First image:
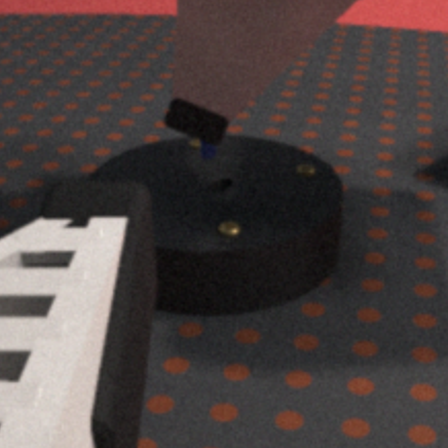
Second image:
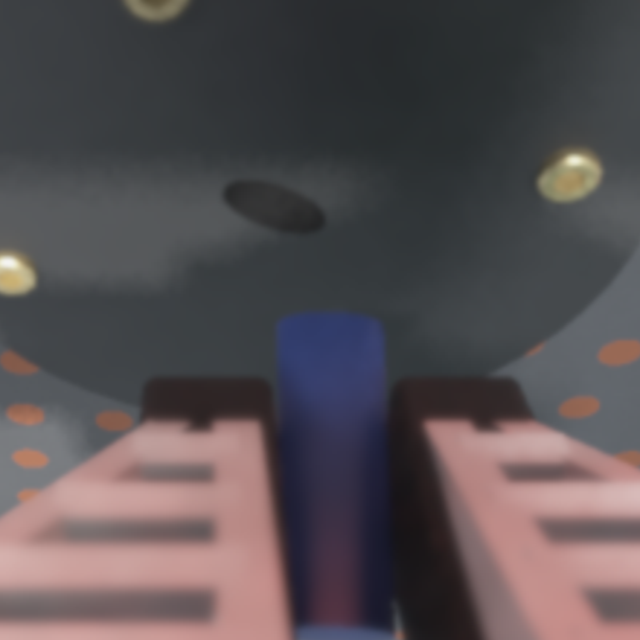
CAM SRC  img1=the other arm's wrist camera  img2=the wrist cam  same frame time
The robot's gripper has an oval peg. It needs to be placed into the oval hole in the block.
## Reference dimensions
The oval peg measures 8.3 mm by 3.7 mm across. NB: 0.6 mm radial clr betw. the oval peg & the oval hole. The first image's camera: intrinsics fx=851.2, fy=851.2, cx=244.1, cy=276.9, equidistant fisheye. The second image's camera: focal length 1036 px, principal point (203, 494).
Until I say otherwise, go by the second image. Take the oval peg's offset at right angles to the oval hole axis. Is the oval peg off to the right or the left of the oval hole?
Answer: It's off to the right.

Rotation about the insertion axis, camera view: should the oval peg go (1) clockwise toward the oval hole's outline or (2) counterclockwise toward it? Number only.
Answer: 1

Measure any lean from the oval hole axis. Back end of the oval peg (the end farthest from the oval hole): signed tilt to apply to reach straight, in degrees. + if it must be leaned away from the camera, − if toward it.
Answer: -2°

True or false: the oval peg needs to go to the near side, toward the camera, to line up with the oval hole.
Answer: True

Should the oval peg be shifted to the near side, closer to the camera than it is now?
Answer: Yes

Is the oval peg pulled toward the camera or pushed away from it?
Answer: pushed
